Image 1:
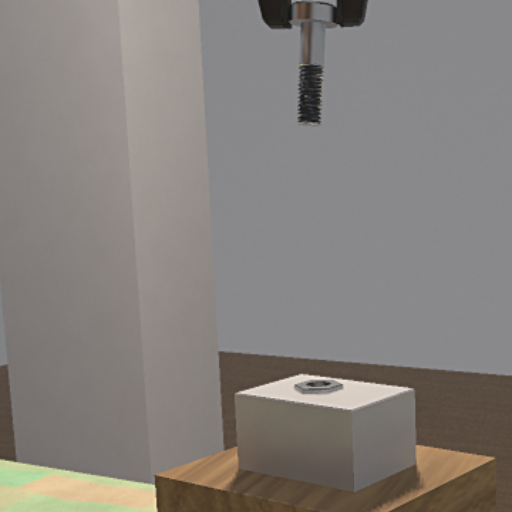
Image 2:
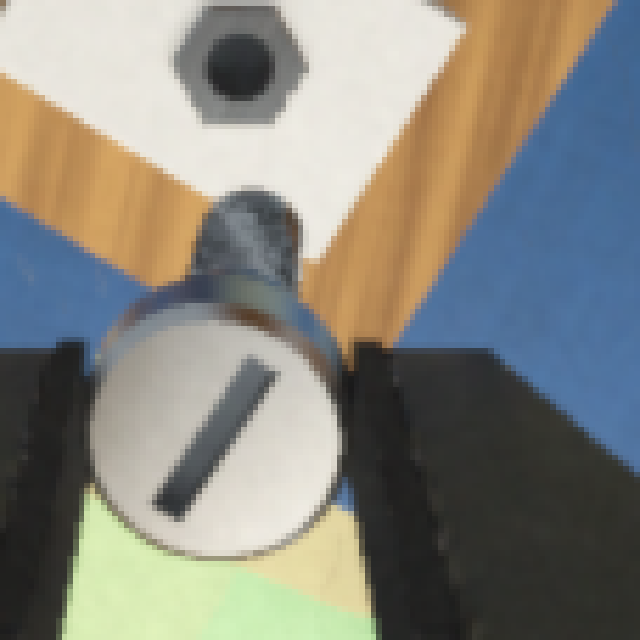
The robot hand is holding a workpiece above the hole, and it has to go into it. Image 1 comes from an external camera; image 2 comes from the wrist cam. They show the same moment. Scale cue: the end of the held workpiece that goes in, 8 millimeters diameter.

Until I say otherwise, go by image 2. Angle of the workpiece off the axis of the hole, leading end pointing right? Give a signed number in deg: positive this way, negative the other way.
4
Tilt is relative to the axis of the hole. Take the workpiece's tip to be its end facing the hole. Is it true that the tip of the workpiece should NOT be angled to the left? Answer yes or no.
no
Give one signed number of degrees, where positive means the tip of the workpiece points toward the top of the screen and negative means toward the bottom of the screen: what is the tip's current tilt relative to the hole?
4
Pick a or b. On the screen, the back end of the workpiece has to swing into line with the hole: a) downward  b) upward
b
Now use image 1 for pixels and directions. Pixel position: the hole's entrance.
[318, 384]
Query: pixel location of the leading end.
[308, 124]
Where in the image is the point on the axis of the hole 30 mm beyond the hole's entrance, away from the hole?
[315, 292]
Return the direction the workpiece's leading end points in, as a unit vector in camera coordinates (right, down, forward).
[-0.05, 0.99, 0.10]
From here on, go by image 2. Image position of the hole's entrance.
[239, 67]
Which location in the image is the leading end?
[252, 237]
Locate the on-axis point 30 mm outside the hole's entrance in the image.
[243, 108]
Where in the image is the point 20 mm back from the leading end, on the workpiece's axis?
[234, 334]
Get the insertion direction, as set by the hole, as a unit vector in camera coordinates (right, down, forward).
[0.00, -0.11, 0.99]
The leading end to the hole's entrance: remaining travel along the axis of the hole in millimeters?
82.7 mm
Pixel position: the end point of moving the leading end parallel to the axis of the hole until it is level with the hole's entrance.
[239, 76]
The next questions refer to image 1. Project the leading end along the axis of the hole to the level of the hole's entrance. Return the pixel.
[319, 383]
